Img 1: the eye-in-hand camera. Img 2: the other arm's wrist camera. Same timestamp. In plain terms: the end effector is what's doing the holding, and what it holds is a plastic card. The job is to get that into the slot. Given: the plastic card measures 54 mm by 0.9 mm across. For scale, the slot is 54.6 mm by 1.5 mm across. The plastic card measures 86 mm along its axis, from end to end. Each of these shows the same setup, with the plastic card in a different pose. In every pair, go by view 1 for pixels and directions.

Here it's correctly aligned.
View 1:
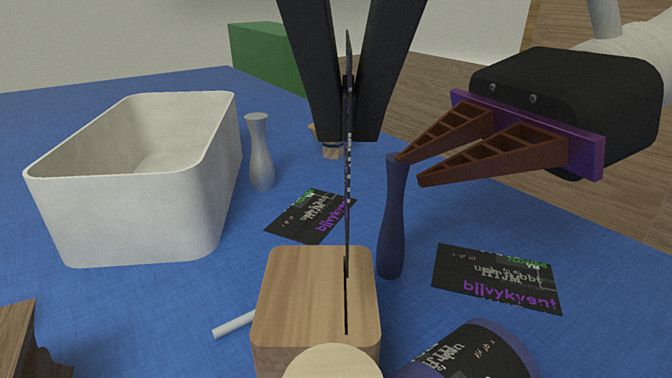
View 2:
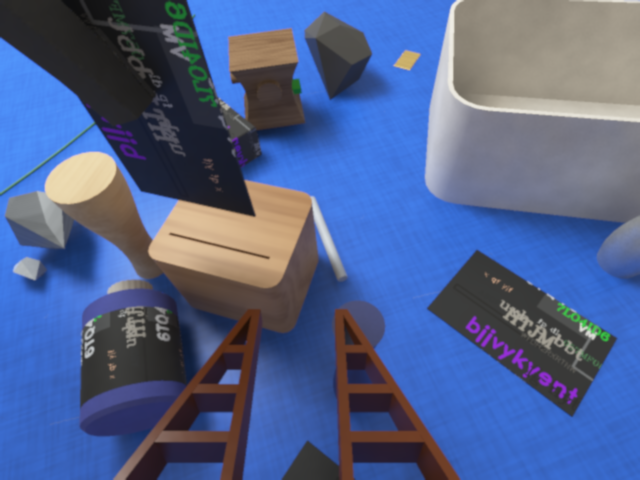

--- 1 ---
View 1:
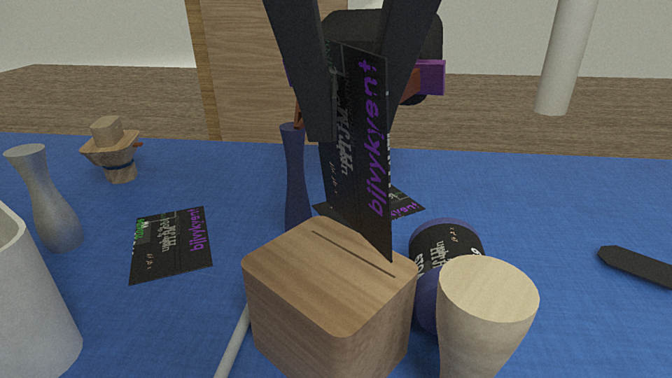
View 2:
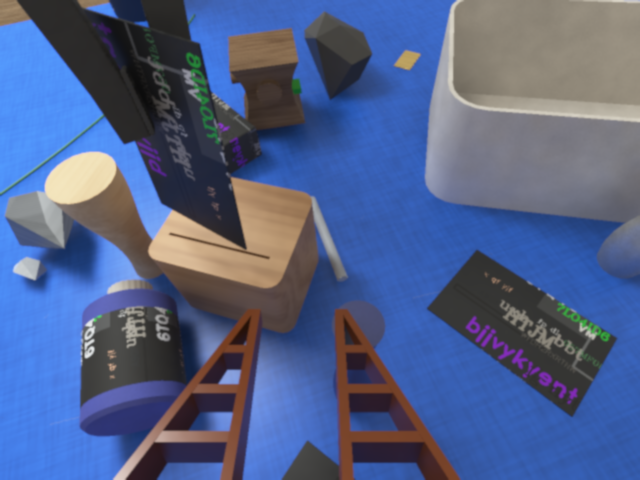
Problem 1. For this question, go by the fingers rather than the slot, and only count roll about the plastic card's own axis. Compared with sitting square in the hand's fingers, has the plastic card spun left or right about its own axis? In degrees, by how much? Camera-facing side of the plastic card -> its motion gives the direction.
31.9 degrees right
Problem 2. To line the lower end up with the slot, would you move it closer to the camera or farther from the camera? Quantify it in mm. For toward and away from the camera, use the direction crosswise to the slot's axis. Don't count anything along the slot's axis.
2 mm farther
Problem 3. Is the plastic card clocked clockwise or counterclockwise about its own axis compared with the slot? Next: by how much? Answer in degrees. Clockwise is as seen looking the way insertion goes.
16.3 degrees clockwise
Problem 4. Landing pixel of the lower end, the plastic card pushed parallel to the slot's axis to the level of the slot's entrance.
[355, 255]
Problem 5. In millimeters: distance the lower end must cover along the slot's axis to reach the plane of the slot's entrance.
16 mm

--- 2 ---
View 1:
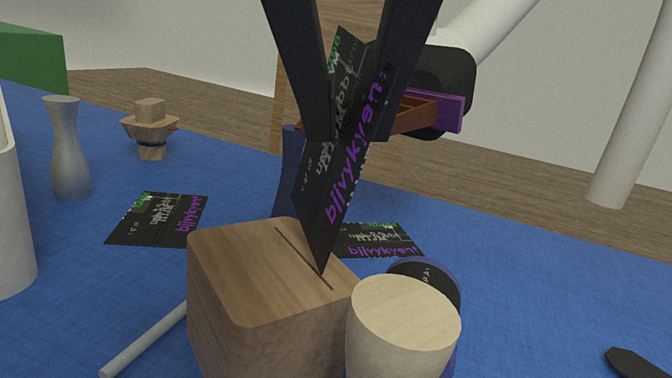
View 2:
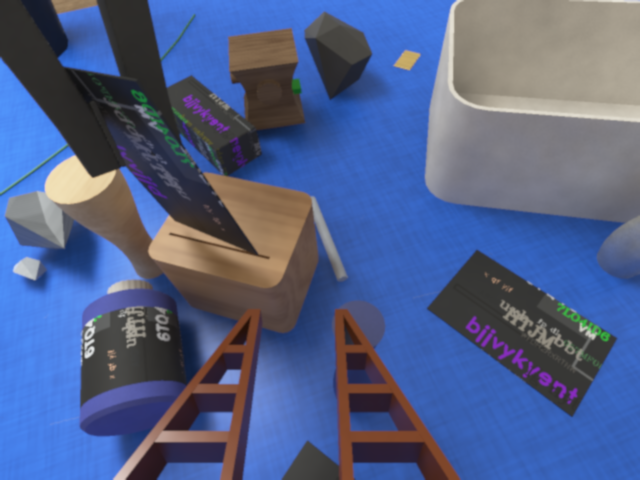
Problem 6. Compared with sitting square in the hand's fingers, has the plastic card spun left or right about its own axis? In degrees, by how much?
19.7 degrees right
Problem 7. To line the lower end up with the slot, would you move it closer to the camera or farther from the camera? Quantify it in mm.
3 mm closer
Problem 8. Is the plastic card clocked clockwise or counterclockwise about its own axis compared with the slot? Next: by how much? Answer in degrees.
13.2 degrees clockwise
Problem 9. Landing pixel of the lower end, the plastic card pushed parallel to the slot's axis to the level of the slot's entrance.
[301, 252]
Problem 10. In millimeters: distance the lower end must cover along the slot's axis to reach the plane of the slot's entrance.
11 mm
